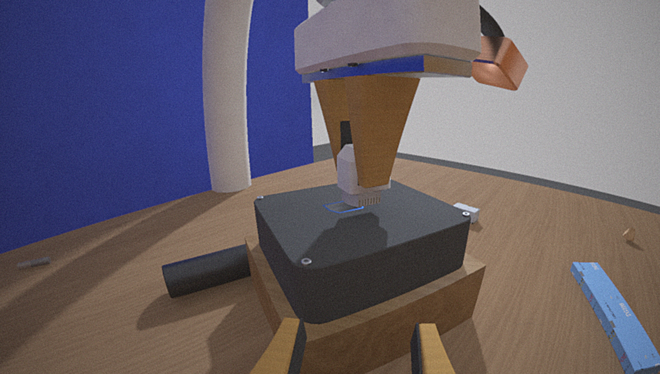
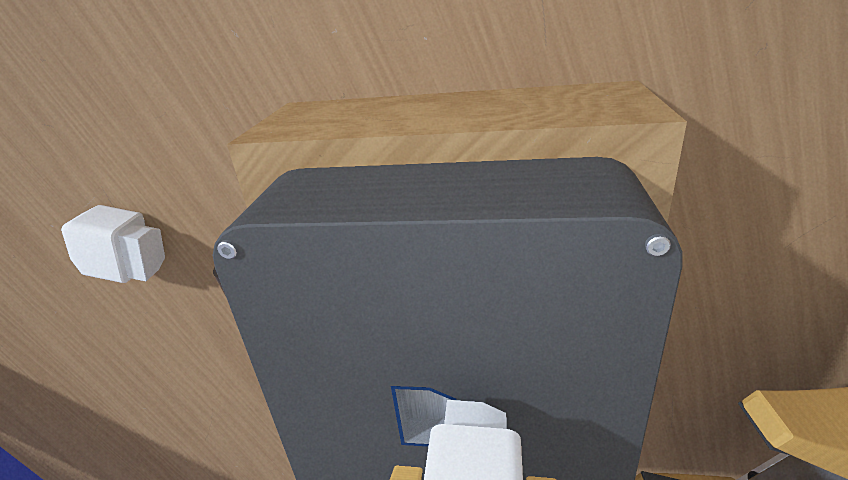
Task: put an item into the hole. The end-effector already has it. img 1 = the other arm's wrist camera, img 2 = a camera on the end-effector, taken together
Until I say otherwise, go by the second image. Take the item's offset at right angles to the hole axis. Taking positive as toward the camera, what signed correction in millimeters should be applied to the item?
-6.4 mm
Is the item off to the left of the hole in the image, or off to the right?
It's off to the right.
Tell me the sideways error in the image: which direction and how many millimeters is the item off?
Right, 12.4 mm
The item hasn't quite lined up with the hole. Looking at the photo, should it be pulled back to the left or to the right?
It should be pulled back to the left.
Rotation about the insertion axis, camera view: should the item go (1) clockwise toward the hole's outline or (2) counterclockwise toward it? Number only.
2
